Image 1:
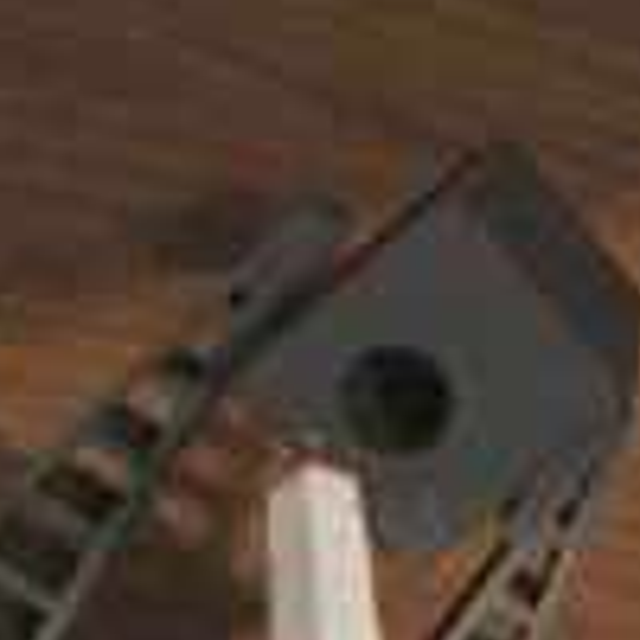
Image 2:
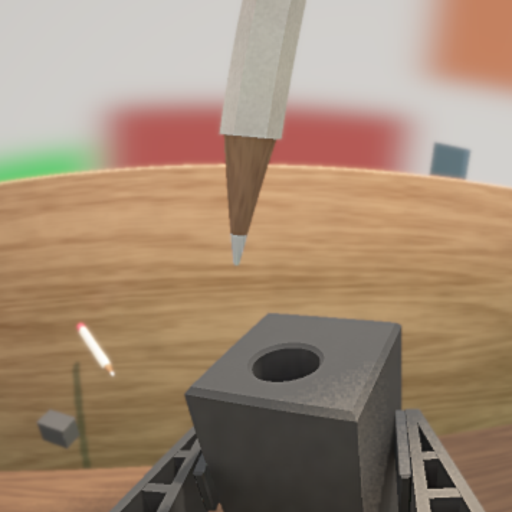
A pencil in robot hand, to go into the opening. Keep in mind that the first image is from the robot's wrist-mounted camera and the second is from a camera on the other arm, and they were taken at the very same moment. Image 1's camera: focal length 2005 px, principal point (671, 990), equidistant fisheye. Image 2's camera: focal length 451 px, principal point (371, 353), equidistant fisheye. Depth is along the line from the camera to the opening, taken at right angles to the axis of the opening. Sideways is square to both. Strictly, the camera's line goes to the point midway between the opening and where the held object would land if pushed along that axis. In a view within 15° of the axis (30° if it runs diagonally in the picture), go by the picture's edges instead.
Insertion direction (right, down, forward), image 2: [0.03, 0.87, 0.49]
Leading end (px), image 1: (310, 437)
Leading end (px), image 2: (236, 264)
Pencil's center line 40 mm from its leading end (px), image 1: (322, 579)
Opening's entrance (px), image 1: (393, 403)
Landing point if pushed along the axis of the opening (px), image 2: (253, 368)
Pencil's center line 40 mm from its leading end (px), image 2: (268, 29)
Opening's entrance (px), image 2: (285, 360)
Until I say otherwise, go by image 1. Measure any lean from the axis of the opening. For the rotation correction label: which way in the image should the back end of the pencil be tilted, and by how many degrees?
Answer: Left, 12°
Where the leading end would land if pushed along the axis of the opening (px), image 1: (341, 393)
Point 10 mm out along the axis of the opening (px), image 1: (381, 424)
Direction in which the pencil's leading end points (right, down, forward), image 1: [-0.19, -0.57, 0.80]
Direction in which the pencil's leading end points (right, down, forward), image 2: [-0.18, 0.88, 0.44]
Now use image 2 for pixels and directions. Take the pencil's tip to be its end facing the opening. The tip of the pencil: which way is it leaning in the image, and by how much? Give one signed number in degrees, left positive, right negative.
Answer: 12°
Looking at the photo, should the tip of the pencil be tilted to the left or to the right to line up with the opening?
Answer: To the right.
